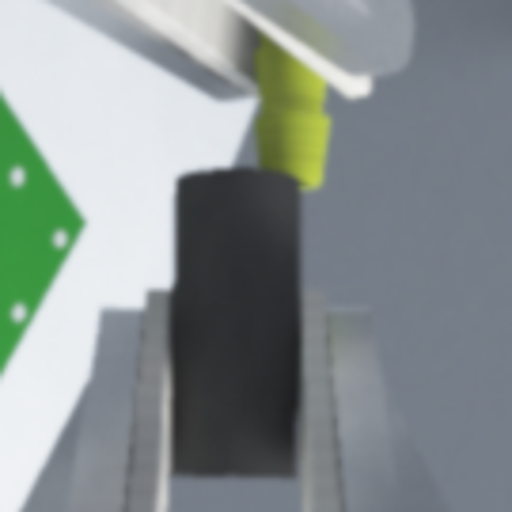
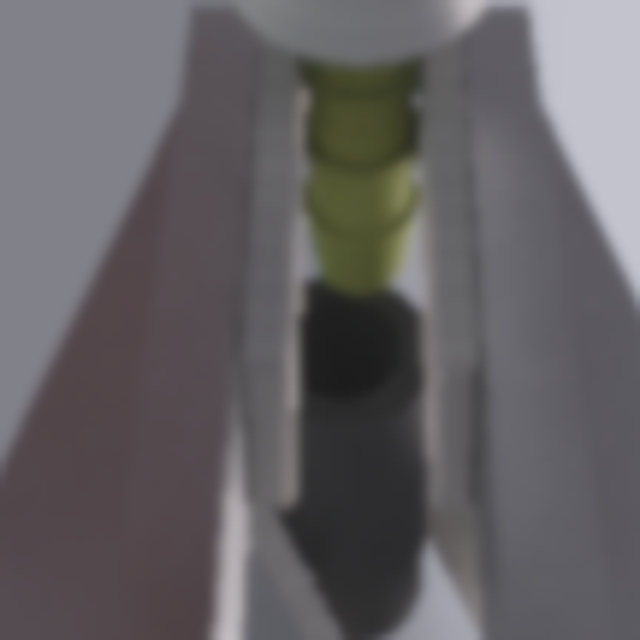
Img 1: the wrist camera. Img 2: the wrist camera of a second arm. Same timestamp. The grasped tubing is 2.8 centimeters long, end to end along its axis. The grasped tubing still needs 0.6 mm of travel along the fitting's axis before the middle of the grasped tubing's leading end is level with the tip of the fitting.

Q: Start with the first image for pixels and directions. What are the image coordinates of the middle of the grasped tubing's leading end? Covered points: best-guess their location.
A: [238, 179]
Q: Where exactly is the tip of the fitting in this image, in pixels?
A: [290, 183]
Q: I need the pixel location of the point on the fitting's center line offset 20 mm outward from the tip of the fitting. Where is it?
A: [289, 391]
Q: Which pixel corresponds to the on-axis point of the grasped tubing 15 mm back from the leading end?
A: [235, 339]
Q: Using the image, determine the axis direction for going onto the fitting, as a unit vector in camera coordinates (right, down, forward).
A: [0.01, -1.00, 0.07]
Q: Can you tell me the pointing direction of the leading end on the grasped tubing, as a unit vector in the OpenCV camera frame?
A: [0.02, -1.00, 0.07]
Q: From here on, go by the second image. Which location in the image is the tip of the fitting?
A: [360, 256]
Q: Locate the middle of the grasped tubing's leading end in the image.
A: [340, 347]
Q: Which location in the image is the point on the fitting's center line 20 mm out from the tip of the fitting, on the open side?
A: [360, 429]
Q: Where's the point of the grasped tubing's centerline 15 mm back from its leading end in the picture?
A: [339, 478]
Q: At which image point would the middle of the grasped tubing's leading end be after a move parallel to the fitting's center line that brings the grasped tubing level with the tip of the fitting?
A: [340, 342]
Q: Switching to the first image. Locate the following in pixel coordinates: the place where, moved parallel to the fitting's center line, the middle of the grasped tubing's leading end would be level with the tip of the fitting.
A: [238, 173]
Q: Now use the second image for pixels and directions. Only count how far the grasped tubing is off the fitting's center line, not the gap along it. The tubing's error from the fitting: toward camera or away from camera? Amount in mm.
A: Toward camera, 6.7 mm.
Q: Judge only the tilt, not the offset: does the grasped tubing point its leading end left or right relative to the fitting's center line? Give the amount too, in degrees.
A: 1 deg right
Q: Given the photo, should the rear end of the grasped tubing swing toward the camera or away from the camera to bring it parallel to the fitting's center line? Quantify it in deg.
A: 0 deg
